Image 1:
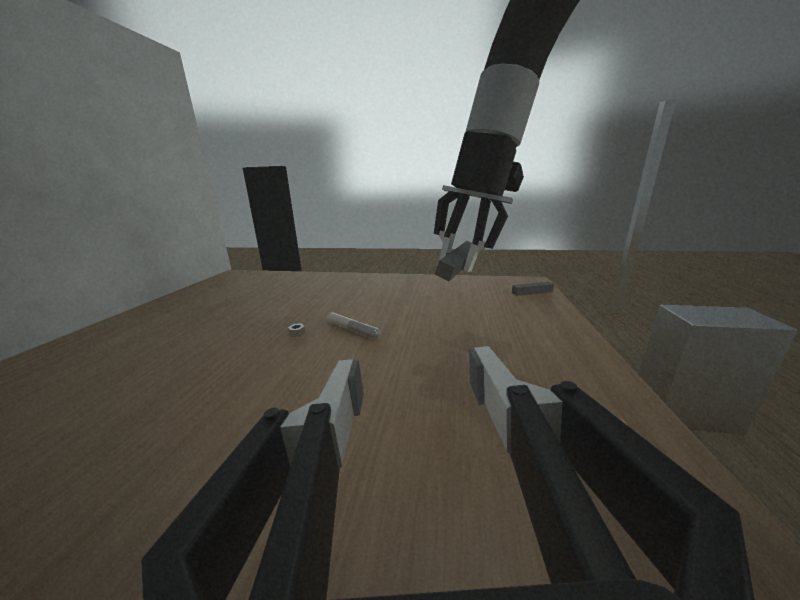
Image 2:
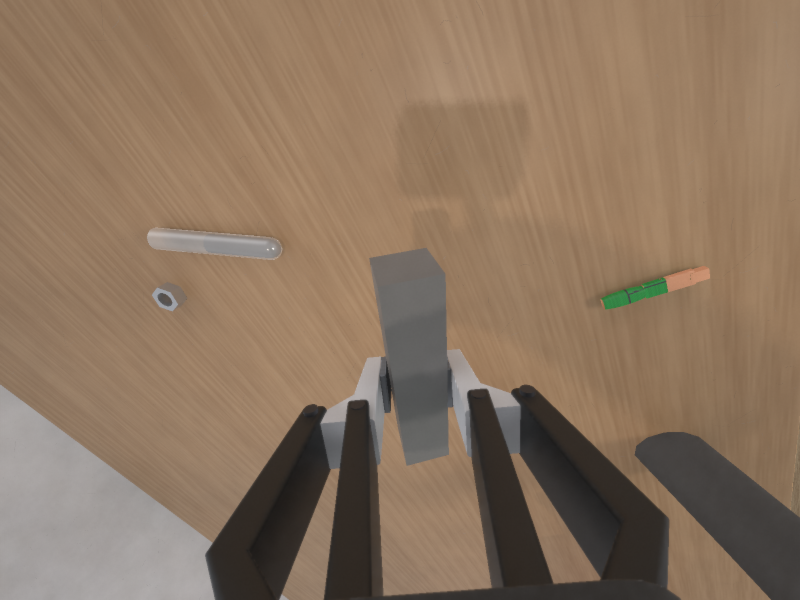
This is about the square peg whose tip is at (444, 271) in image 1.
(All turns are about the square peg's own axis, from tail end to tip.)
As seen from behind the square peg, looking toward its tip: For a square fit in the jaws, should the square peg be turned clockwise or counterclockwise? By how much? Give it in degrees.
10° clockwise
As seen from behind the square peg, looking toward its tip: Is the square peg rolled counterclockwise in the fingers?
Yes
